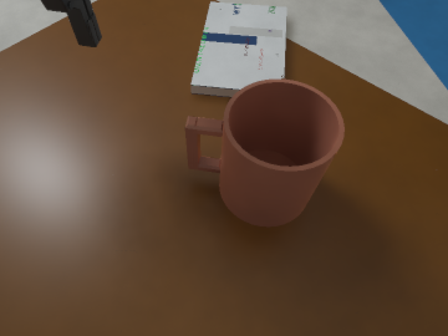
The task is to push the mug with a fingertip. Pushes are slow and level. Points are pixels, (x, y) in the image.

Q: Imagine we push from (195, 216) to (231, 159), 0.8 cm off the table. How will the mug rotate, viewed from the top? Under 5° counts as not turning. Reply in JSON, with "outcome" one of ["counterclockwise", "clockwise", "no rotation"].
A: {"outcome": "clockwise"}
